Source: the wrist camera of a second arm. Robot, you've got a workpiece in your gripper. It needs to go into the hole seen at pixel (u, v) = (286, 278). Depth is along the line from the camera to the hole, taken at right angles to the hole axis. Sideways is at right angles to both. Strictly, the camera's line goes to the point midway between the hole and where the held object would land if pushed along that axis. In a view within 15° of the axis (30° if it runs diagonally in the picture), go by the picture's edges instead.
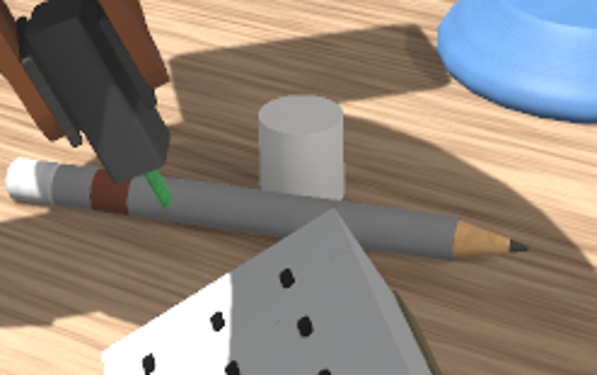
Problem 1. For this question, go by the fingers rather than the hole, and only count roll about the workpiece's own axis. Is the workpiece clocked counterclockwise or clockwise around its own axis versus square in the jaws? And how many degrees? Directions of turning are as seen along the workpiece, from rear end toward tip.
Hard to tell from this view: somewhere between 21° clockwise and 18° counterclockwise. A closer look or another angle would help.
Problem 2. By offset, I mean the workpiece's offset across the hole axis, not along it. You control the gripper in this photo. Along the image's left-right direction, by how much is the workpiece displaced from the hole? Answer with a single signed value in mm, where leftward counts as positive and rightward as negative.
+9.2 mm
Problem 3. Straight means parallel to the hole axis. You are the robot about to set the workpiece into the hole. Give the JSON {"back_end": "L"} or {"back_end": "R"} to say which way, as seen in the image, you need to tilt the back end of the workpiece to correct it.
{"back_end": "L"}
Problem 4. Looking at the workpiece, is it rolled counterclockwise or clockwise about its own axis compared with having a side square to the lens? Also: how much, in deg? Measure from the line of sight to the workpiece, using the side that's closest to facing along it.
Unclear from this view: somewhere between 37° clockwise and 2° counterclockwise. I'd look again from closer, or from another side.
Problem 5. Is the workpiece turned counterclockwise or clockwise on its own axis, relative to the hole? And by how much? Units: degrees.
Can't tell exactly from this view: probably between 31° clockwise and 7° counterclockwise. A closer look or another angle would help.
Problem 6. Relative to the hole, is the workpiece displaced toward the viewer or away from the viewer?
Away from the viewer
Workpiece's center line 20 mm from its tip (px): [120, 120]
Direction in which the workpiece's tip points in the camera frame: [0.42, 0.81, 0.41]
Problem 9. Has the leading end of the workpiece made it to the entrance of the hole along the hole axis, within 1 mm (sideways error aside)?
No
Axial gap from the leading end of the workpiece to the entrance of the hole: 7.3 mm
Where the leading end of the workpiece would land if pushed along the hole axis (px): [187, 227]
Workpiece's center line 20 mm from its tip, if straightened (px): [111, 126]
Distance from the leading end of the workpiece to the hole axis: 36.2 mm
